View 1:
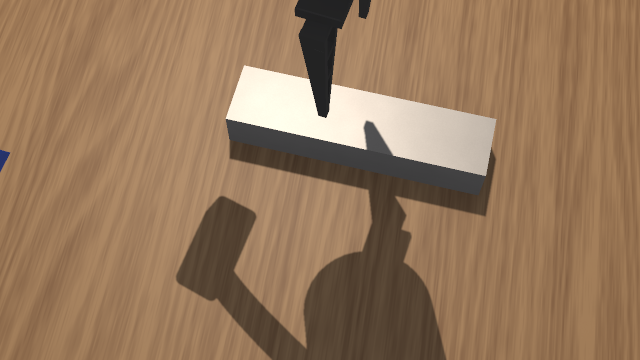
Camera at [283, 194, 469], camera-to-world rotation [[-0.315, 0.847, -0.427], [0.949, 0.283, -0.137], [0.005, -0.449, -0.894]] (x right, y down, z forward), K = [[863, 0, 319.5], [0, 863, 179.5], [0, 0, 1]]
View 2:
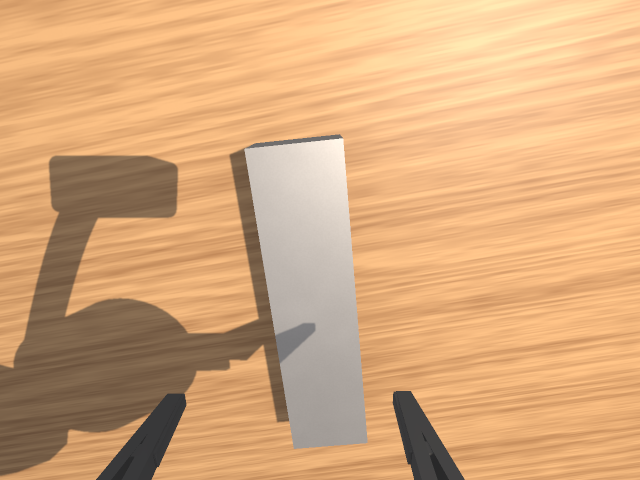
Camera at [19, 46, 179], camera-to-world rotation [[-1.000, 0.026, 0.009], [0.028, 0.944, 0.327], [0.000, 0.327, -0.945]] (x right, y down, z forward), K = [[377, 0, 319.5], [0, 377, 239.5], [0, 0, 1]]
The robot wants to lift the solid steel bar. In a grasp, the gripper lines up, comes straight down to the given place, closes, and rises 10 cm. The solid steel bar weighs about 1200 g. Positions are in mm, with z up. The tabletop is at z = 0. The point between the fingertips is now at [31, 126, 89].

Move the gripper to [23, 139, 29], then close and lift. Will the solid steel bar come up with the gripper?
No

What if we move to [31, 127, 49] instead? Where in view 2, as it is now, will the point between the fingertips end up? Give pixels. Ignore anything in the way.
[297, 327]

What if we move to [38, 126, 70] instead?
[272, 358]

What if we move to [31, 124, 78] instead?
[291, 369]

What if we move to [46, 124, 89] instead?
[237, 394]

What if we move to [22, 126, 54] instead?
[319, 331]

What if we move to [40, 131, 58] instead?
[272, 351]

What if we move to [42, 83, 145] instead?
[133, 449]
